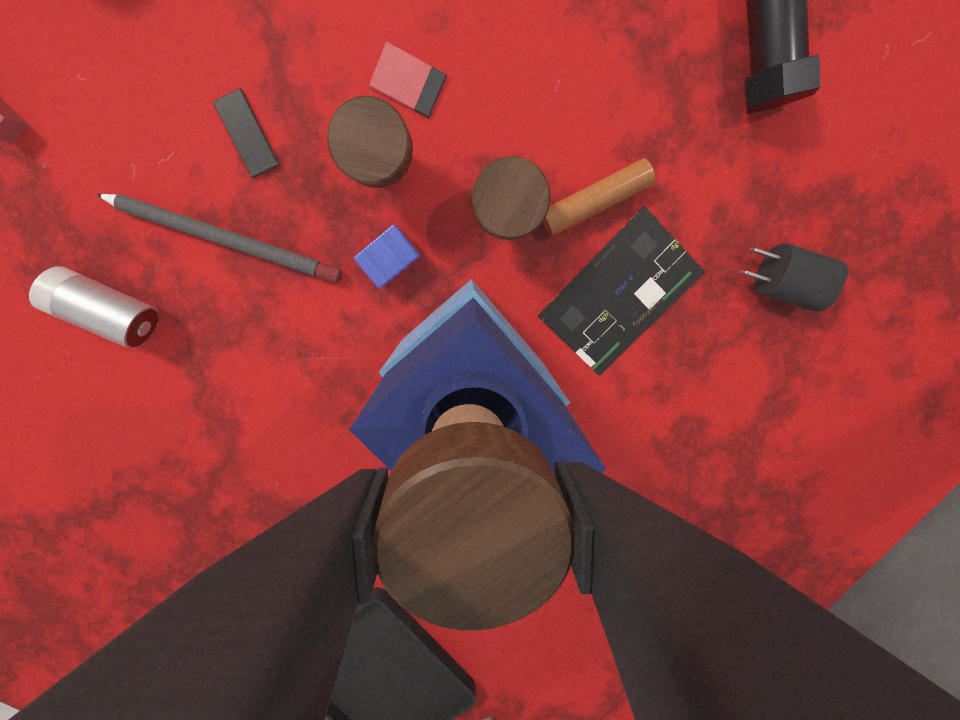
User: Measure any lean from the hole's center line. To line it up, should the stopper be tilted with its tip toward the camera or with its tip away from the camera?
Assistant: Tilt it 2.2° with its tip away from the camera.
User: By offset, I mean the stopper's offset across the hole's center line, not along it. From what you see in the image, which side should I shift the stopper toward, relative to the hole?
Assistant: The right
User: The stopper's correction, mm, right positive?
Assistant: 2 mm
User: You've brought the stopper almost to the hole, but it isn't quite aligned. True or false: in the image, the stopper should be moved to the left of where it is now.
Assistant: False
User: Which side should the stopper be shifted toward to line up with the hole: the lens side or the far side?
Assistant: the lens side
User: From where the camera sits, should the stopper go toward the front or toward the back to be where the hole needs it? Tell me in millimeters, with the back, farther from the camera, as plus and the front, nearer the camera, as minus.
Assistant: -1 mm
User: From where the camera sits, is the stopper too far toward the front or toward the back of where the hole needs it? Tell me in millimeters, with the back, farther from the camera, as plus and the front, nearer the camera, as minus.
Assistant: +1 mm
